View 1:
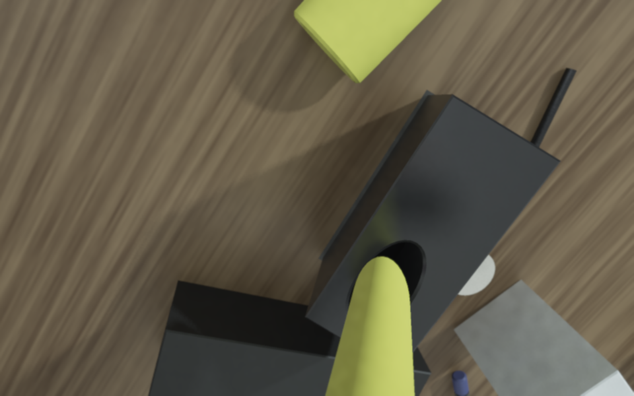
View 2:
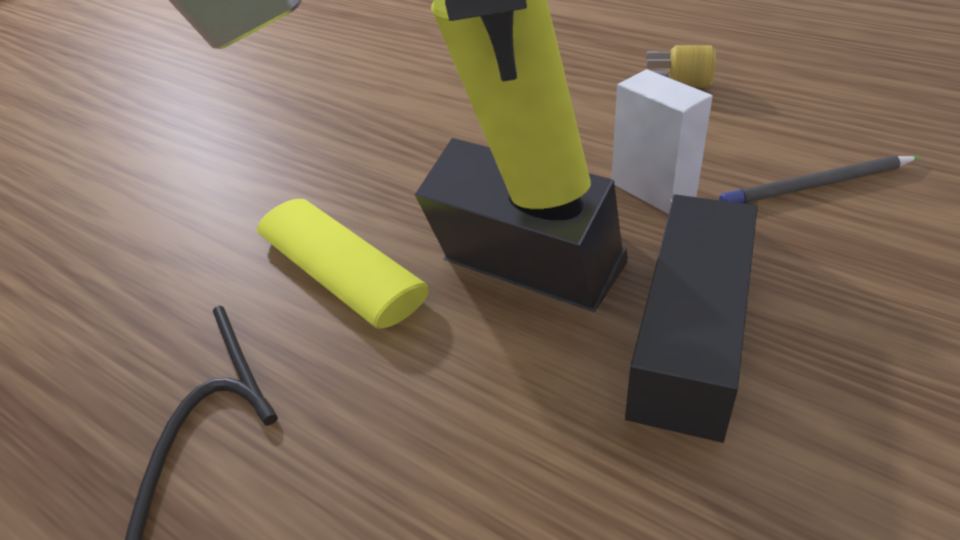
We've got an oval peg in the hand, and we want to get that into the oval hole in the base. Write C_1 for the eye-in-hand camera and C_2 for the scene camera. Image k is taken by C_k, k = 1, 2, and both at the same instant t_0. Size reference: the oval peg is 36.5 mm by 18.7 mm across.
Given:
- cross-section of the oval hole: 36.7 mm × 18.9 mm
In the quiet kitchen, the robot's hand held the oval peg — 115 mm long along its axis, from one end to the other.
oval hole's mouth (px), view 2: (544, 200)
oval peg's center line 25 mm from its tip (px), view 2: (540, 158)

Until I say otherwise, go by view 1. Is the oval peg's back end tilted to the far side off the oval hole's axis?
no

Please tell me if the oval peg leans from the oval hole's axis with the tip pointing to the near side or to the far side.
far side
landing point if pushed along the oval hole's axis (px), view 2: (553, 201)
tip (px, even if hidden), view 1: (380, 309)
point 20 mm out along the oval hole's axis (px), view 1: (386, 316)
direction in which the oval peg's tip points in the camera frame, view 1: [0.19, -0.20, 0.96]

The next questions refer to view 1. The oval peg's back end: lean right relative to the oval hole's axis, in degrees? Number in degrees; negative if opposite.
-4

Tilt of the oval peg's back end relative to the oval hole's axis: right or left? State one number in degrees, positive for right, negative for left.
-4

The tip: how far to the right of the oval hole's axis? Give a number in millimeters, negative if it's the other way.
-1.8

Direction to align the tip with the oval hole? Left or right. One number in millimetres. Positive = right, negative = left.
1.8
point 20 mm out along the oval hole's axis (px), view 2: (537, 173)
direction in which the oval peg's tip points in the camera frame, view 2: [0.27, 0.46, 0.85]
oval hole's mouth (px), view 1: (384, 288)

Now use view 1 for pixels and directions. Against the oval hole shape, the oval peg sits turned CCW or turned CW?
CCW

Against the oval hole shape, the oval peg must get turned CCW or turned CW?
CW
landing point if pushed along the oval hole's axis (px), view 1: (379, 298)
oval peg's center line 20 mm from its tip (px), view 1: (377, 339)
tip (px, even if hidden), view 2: (551, 191)

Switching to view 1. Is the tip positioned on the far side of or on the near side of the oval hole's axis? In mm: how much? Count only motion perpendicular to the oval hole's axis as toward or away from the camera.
3.7 mm to the far side

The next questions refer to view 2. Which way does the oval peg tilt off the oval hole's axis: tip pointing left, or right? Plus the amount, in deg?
3 degrees right

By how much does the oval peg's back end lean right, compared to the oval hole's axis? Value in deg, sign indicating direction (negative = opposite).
-3
